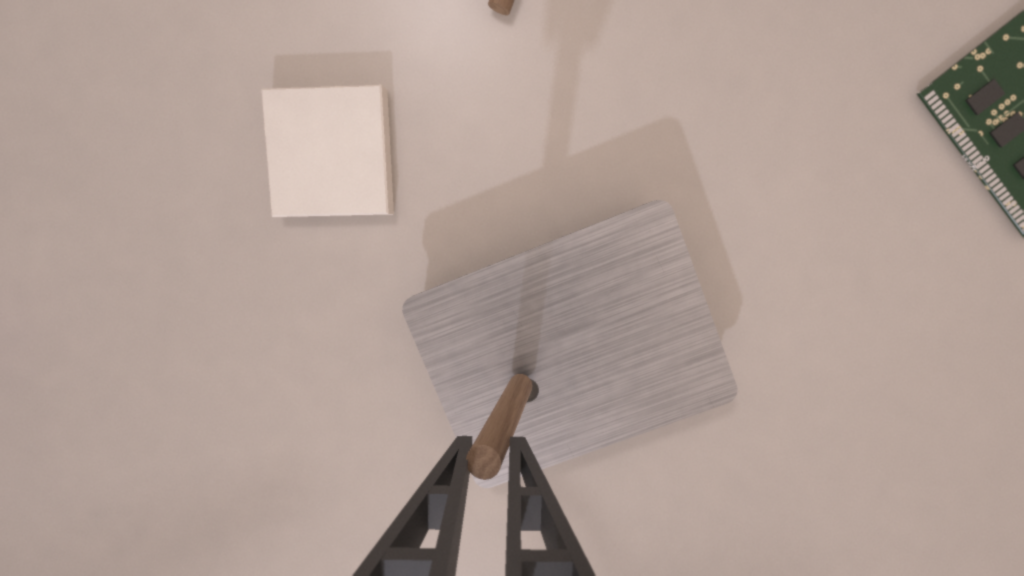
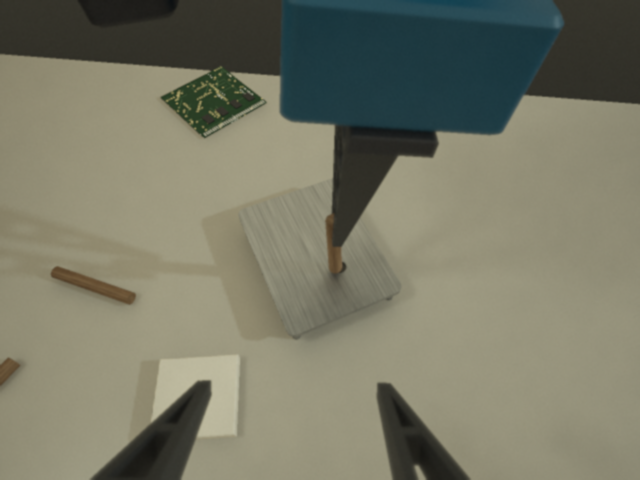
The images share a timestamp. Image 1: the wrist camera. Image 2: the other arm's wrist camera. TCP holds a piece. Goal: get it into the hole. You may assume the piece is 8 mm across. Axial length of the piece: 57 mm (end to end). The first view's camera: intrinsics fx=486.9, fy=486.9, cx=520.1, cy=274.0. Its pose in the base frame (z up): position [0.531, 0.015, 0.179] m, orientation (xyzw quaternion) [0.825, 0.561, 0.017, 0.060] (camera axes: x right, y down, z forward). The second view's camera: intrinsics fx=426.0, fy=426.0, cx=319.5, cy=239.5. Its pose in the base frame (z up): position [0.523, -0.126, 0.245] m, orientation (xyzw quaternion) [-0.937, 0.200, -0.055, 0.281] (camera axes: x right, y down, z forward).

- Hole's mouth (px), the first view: [526, 390]
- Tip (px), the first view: [520, 385]
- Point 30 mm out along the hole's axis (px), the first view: [523, 427]
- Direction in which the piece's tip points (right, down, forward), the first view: [0.15, -0.08, 0.99]
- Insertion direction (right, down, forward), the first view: [0.04, -0.12, 0.99]
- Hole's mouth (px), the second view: [339, 266]
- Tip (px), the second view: [335, 267]
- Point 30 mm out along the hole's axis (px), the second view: [341, 240]
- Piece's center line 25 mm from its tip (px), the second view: [334, 249]
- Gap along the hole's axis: 0.0032 m
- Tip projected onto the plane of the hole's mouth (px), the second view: [335, 269]
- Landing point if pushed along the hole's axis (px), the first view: [520, 382]

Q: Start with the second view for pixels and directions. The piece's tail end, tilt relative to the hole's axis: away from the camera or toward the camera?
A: Toward

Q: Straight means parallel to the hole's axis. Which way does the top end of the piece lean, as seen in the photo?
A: Left

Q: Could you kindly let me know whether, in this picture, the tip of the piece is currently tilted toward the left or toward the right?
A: The tip is tilted toward the right.

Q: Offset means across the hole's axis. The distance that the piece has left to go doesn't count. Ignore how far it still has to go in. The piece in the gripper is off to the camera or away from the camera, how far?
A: To the camera, 2.2 mm.

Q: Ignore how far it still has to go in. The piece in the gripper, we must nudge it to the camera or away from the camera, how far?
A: Away from the camera, 2.2 mm.

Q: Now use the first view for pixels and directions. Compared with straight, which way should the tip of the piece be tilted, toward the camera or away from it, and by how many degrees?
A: Toward the camera, 1.8°

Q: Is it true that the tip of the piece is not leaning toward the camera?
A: Yes
